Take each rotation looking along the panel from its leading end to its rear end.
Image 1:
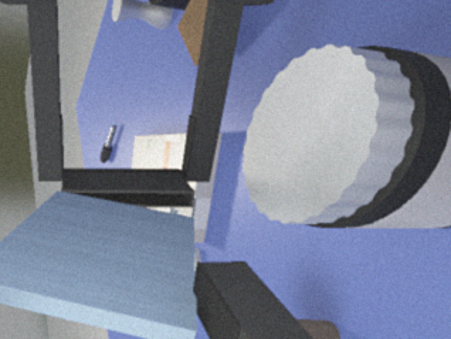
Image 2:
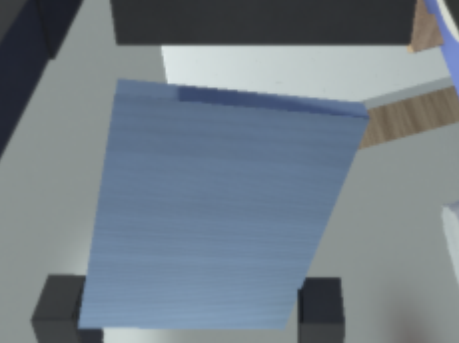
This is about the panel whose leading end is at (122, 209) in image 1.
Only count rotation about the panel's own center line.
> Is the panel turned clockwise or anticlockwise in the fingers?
Anticlockwise
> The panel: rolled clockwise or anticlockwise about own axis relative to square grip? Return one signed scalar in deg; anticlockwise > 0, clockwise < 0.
8
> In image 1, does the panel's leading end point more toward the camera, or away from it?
Away
